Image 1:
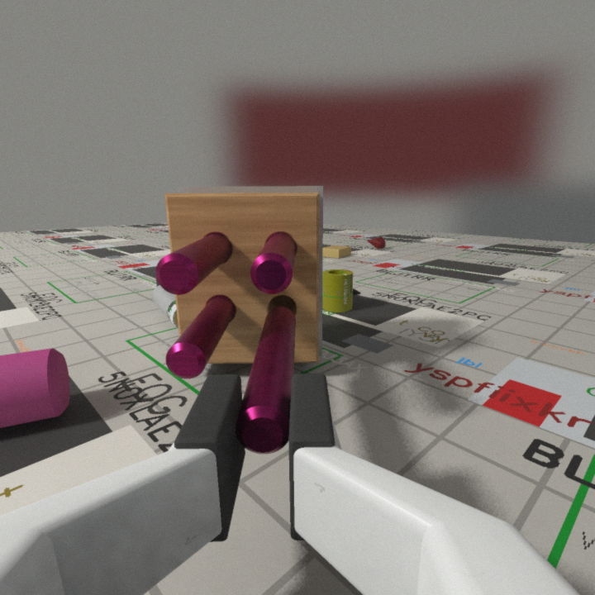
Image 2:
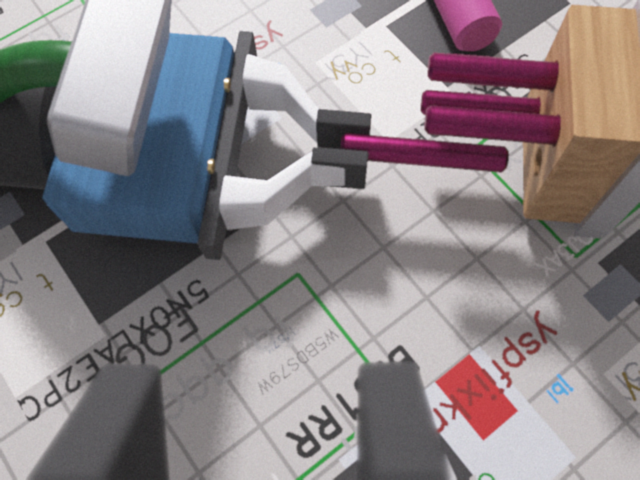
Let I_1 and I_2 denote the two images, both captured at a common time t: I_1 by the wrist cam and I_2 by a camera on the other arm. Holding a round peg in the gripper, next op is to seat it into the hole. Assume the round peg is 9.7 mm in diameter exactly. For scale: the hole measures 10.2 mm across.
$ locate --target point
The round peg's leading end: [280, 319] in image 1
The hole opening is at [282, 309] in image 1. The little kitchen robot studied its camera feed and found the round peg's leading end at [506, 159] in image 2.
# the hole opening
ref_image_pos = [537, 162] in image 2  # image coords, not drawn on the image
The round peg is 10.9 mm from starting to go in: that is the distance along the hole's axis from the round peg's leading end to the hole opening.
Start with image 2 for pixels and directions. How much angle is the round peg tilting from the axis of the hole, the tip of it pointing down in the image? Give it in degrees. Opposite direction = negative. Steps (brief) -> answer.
Tip at [506, 159]
50 mm back along its center line: [368, 148]
If it were straight, that would be at [368, 148]
The difference has a component of 0.0 px up in the image
At about 2.78 px/mm, that's 0.0 / 2.78 = 0.0 mm
Its back end leans asin(0.0 / 50) = 0° that way
=> 0
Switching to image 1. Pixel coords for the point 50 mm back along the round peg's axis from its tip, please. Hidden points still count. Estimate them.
[267, 403]
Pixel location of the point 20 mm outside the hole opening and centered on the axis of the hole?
[279, 329]
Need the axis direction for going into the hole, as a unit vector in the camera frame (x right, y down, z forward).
[-0.01, -0.27, 0.96]
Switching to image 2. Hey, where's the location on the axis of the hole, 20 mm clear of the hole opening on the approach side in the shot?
[481, 157]
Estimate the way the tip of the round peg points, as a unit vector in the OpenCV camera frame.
[0.99, 0.09, -0.05]
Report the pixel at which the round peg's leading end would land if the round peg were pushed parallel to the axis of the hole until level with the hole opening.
[537, 162]
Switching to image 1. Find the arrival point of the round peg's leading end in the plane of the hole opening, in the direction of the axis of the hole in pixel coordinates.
[282, 309]
